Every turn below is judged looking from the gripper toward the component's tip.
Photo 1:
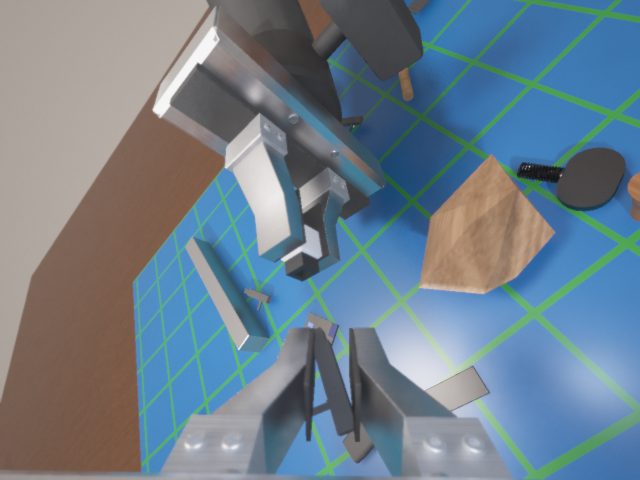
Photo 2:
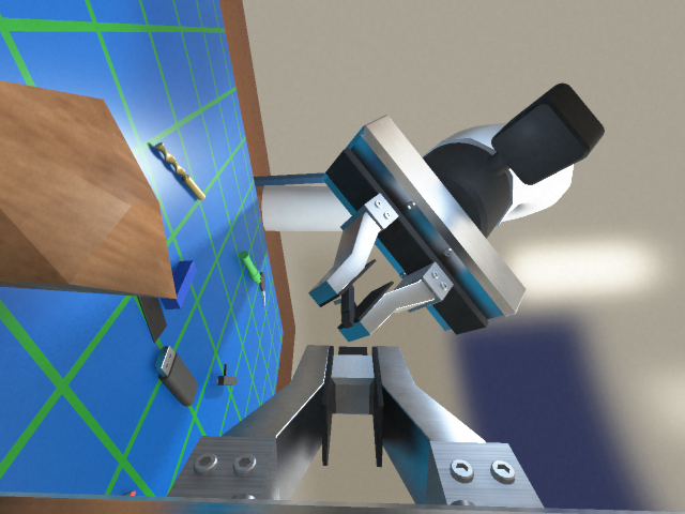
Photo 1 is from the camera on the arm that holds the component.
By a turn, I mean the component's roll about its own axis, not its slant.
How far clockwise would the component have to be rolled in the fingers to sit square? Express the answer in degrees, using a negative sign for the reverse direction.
16
